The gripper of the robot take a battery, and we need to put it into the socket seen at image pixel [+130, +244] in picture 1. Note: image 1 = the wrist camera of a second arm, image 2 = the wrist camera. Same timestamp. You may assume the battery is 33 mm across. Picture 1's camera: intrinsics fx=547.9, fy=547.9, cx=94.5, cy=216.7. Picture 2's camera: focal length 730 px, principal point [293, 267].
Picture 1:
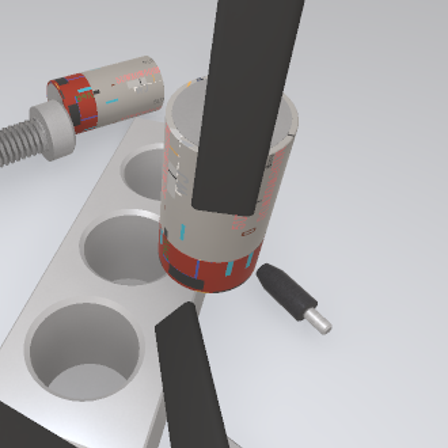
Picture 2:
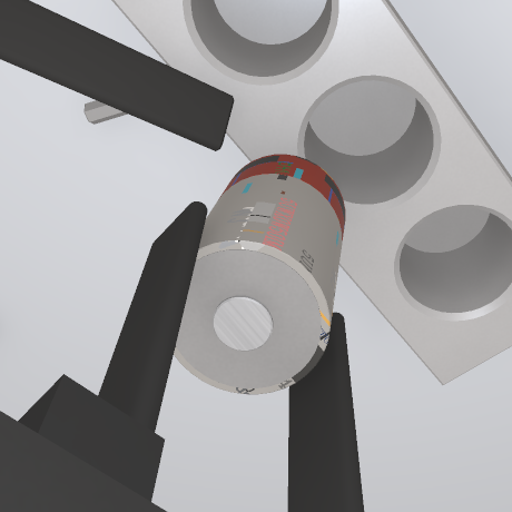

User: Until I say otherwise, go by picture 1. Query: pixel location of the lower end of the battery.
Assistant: [206, 251]

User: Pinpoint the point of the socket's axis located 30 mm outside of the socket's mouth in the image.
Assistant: [132, 182]

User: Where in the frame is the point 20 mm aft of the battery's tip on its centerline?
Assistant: [213, 214]

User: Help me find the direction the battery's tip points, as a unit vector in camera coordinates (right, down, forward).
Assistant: [0.06, 0.62, 0.78]

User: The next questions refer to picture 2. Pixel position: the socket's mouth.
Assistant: [368, 147]

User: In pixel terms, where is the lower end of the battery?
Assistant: [283, 214]

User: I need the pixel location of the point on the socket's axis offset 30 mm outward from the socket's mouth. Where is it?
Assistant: [377, 191]

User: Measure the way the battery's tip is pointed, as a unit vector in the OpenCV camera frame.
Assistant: [0.11, -0.40, 0.91]

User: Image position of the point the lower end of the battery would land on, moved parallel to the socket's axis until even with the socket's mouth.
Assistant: [284, 202]

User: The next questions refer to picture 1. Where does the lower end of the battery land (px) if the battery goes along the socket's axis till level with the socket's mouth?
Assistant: [204, 266]

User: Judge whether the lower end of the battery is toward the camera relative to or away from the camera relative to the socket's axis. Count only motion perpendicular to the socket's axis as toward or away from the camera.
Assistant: toward

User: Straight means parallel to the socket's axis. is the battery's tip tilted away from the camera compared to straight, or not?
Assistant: yes

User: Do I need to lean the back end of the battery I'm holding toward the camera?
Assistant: No.

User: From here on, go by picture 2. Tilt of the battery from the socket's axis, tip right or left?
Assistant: right

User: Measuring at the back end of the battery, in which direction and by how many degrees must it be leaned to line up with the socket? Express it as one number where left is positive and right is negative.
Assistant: -5°
